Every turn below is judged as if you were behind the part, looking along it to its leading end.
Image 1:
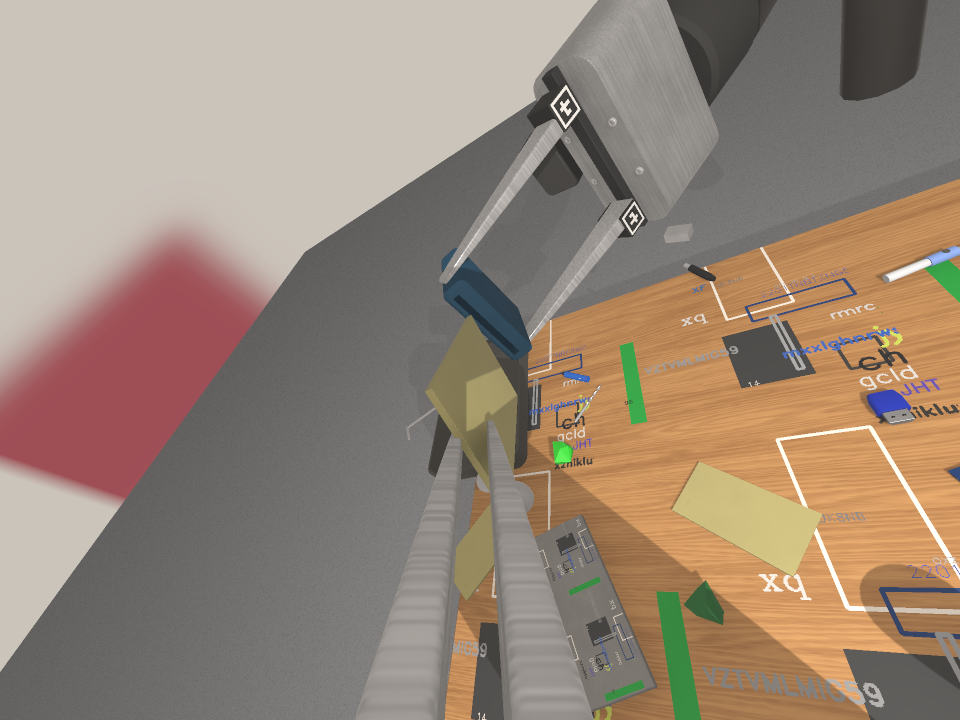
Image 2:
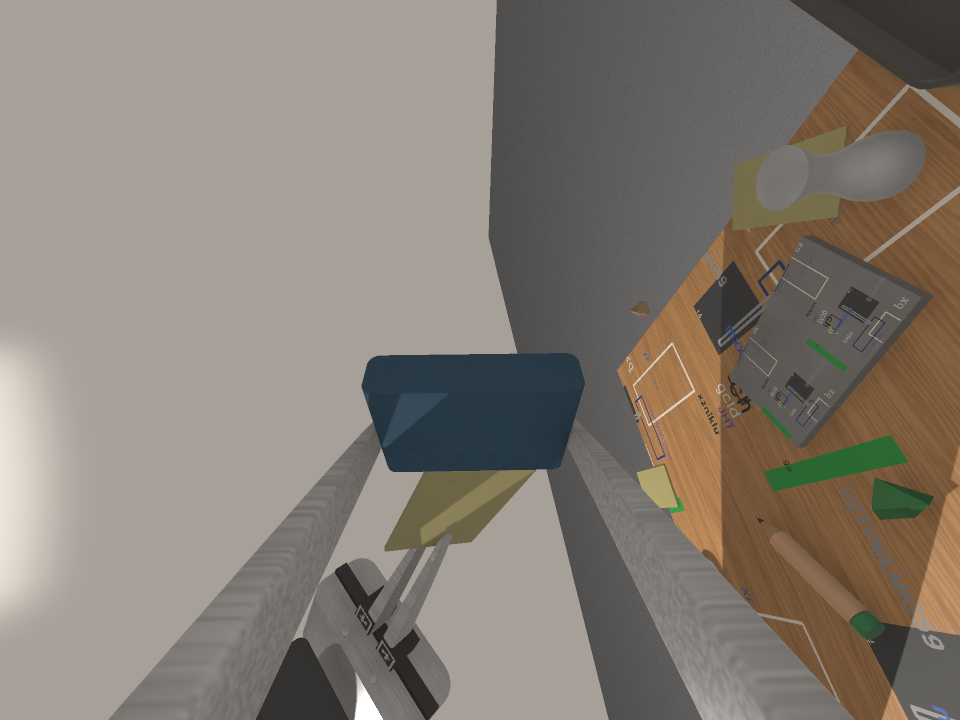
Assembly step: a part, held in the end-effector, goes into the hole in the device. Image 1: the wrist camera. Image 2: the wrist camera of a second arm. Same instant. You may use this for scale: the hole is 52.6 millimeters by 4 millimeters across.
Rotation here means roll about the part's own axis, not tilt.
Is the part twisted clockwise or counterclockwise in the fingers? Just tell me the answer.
counterclockwise
